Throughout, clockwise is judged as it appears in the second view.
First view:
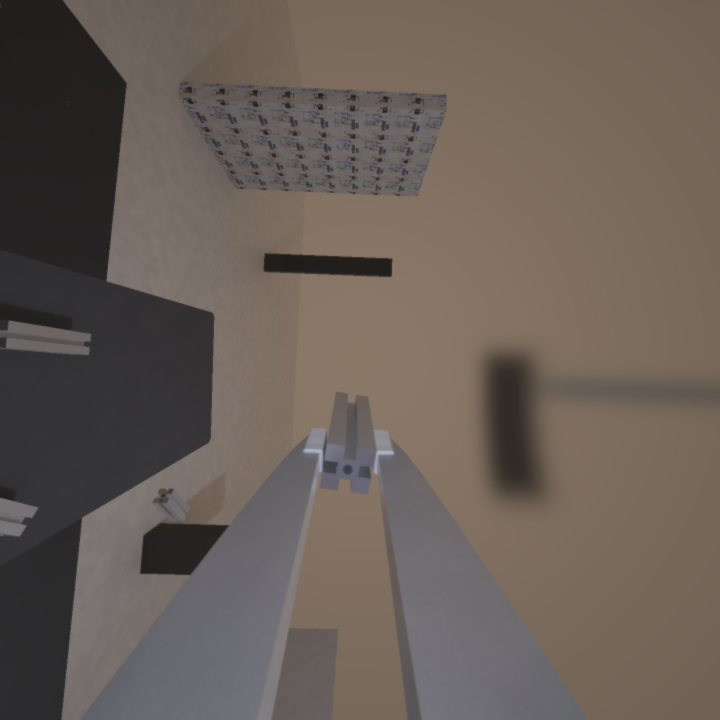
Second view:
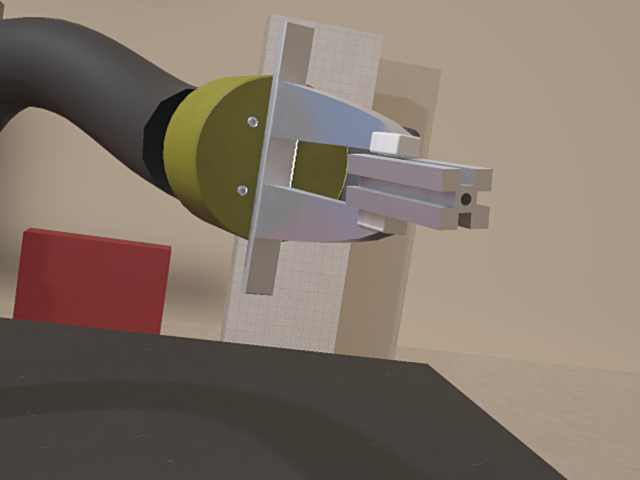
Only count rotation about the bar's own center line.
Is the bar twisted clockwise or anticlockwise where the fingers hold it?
anticlockwise
